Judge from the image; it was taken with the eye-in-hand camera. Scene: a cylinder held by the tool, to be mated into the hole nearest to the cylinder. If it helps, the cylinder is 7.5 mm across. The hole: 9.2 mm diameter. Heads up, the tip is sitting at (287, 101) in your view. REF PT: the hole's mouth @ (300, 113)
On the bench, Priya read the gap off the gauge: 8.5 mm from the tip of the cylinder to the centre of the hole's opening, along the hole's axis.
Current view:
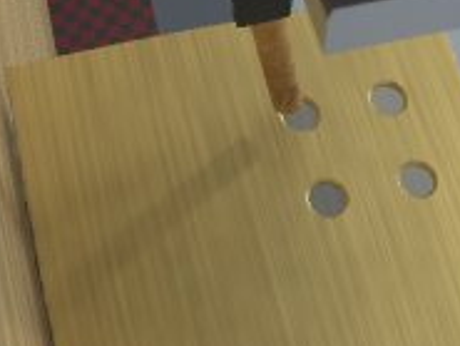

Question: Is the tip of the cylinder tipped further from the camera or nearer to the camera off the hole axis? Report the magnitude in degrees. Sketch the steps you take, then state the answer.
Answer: Tip at (287, 101)
30 mm back along its center line: (271, 36)
If it were straight, that would be at (303, 32)
The difference has a component of 9.6 px nearer to the camera
At about 3.81 px/mm, that's 9.6 / 3.81 = 2.5 mm
Its back end leans asin(2.5 / 30) = 5° that way, so its tip points further from the camera
=> further, 5°
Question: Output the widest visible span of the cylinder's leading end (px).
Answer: 31 px
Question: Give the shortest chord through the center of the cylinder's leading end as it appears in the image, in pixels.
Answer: 27 px
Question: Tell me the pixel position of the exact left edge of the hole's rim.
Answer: (283, 109)
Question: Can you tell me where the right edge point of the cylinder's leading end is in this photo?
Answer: (302, 103)
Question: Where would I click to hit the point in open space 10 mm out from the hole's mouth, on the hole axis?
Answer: (305, 93)
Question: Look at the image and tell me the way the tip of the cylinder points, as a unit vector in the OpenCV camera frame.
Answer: [0.12, 0.25, 0.96]
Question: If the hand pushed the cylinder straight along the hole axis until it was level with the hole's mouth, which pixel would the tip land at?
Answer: (283, 117)
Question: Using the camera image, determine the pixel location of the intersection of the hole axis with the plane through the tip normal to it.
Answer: (305, 96)
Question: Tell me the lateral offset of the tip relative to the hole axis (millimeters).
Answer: 4.6 mm
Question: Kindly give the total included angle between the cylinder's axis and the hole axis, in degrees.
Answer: 13°
